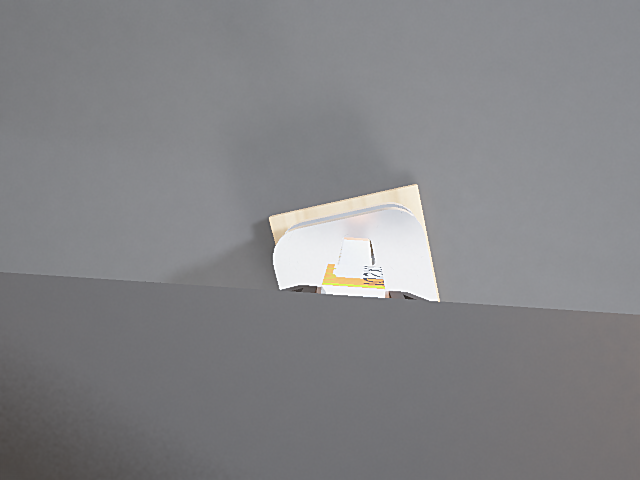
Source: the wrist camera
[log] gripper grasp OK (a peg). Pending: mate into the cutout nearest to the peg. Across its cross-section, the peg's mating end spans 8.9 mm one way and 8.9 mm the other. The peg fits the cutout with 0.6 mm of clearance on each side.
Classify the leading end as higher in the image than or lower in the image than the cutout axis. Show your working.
Leading end at (355, 251), cutout at (359, 254)
Gap along the axis ≈ 16.6 mm
Pushed straight in, it lands at (355, 240)
Its miss has a component of 13.5 px up in the image
Scale that way ≈ 2.69 px/mm
Offset = 13.5 / 2.69 = 5.0 mm
Final answer: higher
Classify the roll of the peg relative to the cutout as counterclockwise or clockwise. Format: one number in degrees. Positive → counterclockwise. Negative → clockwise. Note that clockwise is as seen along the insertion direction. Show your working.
Across its leading end, its midline runs from (341, 250) to (368, 252)
Matched to the cutout, that would run from (342, 253) to (368, 248)
So it's rolled about 16° clockwise
Final answer: -16
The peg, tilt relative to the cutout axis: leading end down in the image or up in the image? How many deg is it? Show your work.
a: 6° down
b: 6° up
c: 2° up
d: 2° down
Leading end at (355, 251)
30 mm back along its center line: (353, 274)
If it were straight, that would be at (354, 277)
The difference has a component of 3.0 px up in the image
At about 3.6 px/mm, that's 3.0 / 3.6 = 0.8 mm
Its tail end leans asin(0.8 / 30) = 2° that way, so its leading end points down in the image
Final answer: d
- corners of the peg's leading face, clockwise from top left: (342, 237), (369, 238), (367, 265), (340, 263)
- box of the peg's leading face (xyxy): [340, 237, 369, 265]
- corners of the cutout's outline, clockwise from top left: (342, 243), (370, 237), (376, 264), (348, 270)
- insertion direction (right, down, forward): [0.08, -0.21, 0.97]
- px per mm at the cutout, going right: 2.8
